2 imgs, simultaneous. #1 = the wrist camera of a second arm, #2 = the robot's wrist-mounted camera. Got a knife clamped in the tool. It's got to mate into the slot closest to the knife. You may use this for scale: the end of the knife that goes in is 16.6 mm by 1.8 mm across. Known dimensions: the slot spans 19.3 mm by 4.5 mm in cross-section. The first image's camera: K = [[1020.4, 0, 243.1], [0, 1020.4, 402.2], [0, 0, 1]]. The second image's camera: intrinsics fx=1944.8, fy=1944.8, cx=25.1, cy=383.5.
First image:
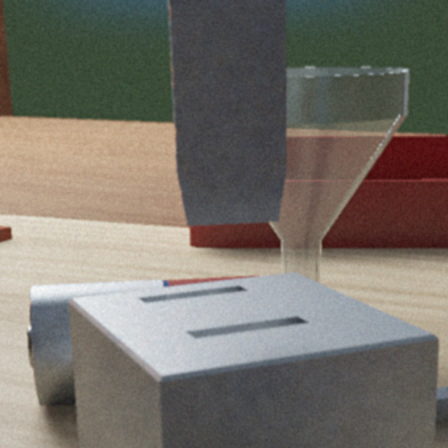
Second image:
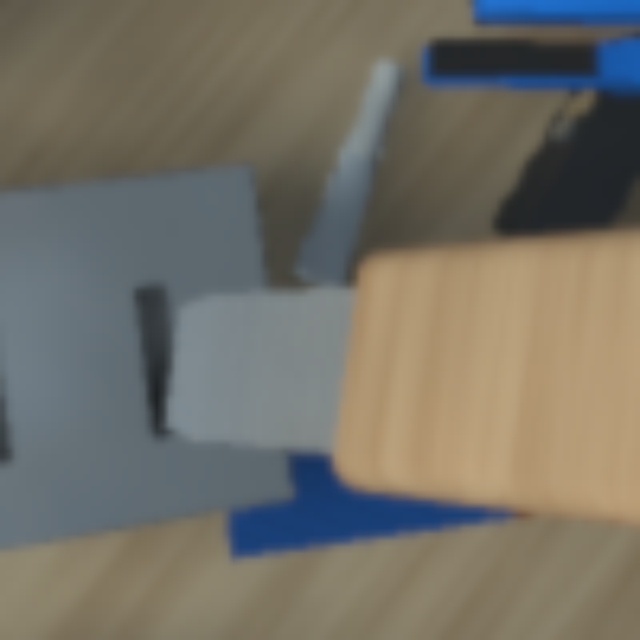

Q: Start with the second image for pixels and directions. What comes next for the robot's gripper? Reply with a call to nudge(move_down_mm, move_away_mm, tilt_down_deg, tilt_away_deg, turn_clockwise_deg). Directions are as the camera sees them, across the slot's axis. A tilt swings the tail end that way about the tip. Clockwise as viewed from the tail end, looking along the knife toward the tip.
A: nudge(-0.8, 4.8, 0, -1, -16)
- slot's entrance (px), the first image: (248, 327)
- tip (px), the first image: (232, 223)
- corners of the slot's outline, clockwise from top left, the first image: (184, 331), (297, 316), (310, 322), (195, 338)
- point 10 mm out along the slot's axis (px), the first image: (247, 263)
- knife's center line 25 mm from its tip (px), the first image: (228, 51)
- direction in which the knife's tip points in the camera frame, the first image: [0.02, 0.93, 0.36]
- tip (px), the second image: (175, 367)
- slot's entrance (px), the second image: (159, 361)
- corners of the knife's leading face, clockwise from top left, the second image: (180, 308), (187, 309), (170, 426), (164, 425)
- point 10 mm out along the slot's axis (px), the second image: (193, 360)
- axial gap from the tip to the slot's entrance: 15.3 mm
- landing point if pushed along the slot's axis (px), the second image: (125, 367)
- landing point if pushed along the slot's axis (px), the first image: (234, 319)
